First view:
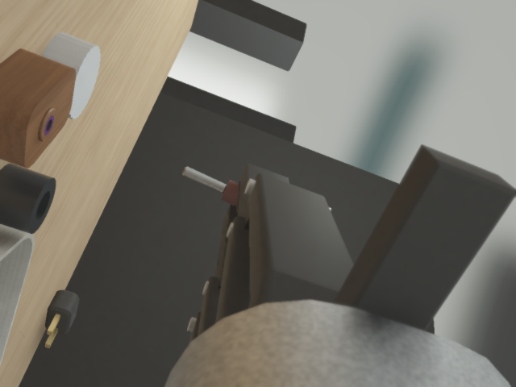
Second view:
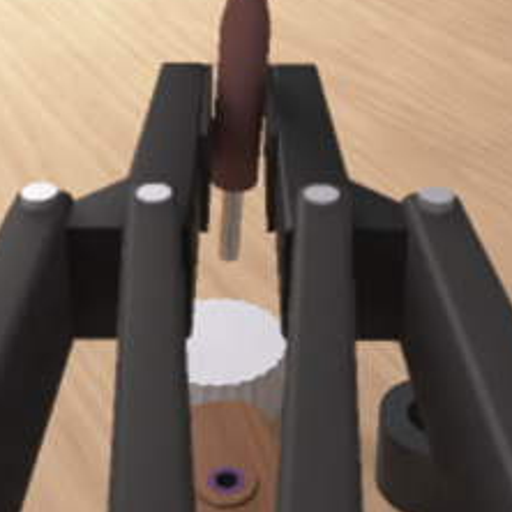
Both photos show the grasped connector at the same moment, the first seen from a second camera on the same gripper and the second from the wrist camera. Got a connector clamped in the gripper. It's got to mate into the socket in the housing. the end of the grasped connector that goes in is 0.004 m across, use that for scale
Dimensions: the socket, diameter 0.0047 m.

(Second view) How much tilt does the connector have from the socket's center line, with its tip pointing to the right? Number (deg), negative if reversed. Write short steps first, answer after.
Tip at [228, 257]
50 mm back along its center line: [245, 21]
If it were straight, that would be at [228, 10]
The difference has a component of 16.8 px to the right
At about 5.86 px/mm, that's 16.8 / 5.86 = 2.9 mm
Its tail end leans asin(2.9 / 50) = 3° that way, so its tip points to the left
Final answer: -3
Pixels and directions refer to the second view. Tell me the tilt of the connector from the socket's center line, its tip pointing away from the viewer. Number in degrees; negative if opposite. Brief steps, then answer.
Tip at [228, 257]
50 mm back along its center line: [245, 21]
If it were straight, that would be at [228, 10]
The difference has a component of 9.0 px toward the viewer
At about 1.99 px/mm, that's 9.0 / 1.99 = 4.5 mm
Its tail end leans asin(4.5 / 50) = 5° that way, so its tip points away from the viewer
Final answer: +5
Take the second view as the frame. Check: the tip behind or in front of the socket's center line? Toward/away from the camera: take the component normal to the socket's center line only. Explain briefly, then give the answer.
The second view: tip at [228, 257], socket at [226, 480]
The first view: tip at [183, 170], socket at [49, 125]
Let g be the gap along the axis, d the offset away from the second view's camera, and s the offset to the right in the second view
s ≈ 0.1 mm
In the second view it looks 40.0 mm out along the axis: 0.72 g + 0.69 d = 40.0
In the first view it looks 51.0 mm out along the axis: 0.96 g + 0.25 d + 0.11 s = 51.0
Solving: g = 52.2 mm, d = 3.5 mm
Final answer: behind
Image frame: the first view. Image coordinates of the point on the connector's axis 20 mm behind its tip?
[229, 191]
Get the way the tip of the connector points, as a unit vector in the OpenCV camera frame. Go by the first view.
[-0.90, -0.42, -0.09]
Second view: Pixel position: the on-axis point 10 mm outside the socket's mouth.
[226, 442]
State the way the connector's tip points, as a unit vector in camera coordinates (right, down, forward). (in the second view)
[-0.07, 0.87, 0.49]
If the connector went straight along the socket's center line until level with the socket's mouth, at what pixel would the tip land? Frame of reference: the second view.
[227, 468]
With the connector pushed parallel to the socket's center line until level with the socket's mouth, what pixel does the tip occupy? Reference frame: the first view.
[52, 123]
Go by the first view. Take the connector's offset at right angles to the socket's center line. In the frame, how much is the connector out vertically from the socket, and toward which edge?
1.2 mm, toward the top edge
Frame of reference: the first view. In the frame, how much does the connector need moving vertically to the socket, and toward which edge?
1.2 mm, toward the bottom edge
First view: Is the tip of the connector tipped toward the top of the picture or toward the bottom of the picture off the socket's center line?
up
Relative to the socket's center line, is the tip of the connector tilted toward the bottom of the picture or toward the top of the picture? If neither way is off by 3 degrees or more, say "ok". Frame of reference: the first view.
up
